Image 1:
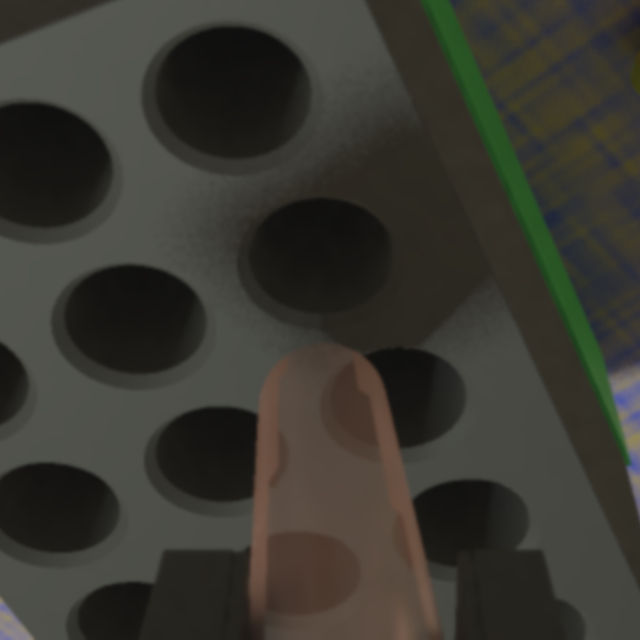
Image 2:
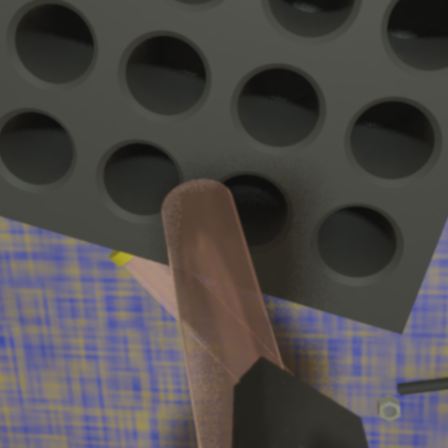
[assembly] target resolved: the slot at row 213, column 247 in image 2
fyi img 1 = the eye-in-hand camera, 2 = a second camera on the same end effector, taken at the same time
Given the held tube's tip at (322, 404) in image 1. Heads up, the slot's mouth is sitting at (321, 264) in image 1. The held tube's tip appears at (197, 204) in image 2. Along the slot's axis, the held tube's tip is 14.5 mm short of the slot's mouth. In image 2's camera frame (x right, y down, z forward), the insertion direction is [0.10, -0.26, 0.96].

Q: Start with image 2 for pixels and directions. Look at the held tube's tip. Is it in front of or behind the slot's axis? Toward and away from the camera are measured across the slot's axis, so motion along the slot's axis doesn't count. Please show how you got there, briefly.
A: Image 2: tip at (197, 204), slot at (247, 213)
Image 1: tip at (322, 404), slot at (321, 264)
Let g be the gap along the axis, d the offset away from image 2's camera, and s the offset to the right in image 2
s ≈ -14.4 mm
In image 2 it looks 0.9 mm out along the axis: 0.45 g + 0.89 d + 0.07 s = 0.9
In image 1 it looks 21.0 mm out along the axis: 0.64 g - 0.28 d - 0.72 s = 21.0
Solving: g = 14.4 mm, d = -5.1 mm
So: In front
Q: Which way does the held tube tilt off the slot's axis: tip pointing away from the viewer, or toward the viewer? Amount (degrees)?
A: Toward, 12 deg
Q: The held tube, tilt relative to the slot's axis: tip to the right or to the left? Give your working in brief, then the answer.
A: Tip at (197, 204)
50 mm back along its center line: (234, 366)
If it were straight, that would be at (150, 313)
The difference has a component of 96.5 px to the right
At about 4.9 px/mm, that's 96.5 / 4.9 = 19.7 mm
Its back end leans asin(19.7 / 50) = 23° that way, so its tip points to the left
So: Left
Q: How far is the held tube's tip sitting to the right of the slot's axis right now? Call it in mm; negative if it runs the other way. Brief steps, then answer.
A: Tip at (197, 204), slot at (247, 213)
Gap along the axis ≈ 14.5 mm
Pushed straight in, it lands at (206, 183)
Its miss has a component of 48.9 px to the left
Scale that way ≈ 3.38 px/mm
Offset = 48.9 / 3.38 = 14.5 mm
So: -14.5
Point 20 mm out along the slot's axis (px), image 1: (320, 355)
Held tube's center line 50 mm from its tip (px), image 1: (337, 563)
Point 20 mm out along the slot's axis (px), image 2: (239, 247)
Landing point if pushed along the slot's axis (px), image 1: (323, 337)
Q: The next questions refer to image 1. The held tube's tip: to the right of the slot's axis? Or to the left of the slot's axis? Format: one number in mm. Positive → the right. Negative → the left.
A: 0.5
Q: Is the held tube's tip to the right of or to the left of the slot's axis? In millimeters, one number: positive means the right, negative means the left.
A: 0.5
